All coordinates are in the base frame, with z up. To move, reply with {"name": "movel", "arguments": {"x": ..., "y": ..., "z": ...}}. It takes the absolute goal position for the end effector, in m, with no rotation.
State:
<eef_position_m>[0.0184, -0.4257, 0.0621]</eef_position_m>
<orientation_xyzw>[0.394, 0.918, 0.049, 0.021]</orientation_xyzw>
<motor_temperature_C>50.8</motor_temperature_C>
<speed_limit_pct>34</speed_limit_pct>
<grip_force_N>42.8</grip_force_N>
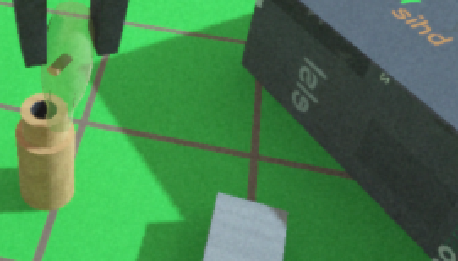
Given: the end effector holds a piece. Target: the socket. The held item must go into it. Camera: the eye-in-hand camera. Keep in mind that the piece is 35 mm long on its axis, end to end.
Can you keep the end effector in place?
{"name": "movel", "arguments": {"x": 0.0184, "y": -0.4257, "z": 0.0621}}
